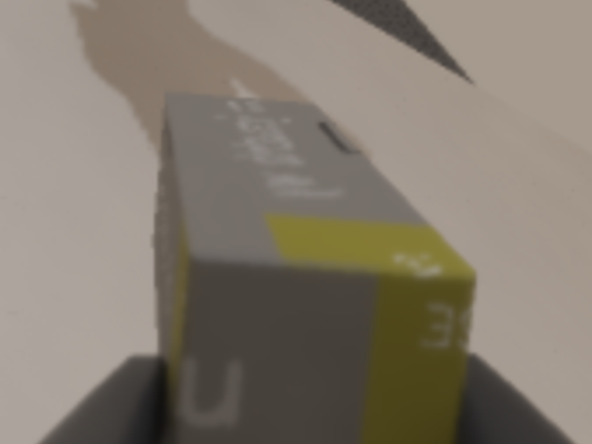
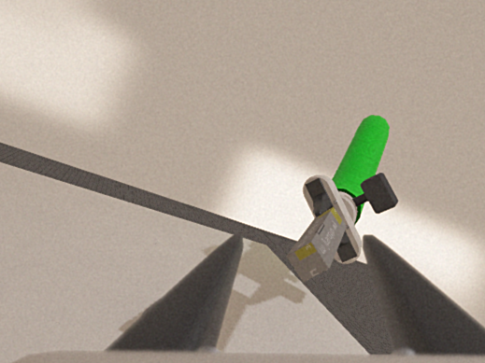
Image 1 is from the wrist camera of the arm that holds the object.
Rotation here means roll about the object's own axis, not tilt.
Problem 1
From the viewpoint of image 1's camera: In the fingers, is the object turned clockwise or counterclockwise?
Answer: clockwise
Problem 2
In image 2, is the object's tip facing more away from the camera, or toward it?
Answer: toward
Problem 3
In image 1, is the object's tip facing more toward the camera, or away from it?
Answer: away
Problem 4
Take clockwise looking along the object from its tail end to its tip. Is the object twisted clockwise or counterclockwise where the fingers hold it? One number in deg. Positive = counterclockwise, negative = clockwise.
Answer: -7
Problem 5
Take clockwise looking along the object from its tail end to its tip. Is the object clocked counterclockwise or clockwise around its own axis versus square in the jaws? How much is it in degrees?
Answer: clockwise, 7°
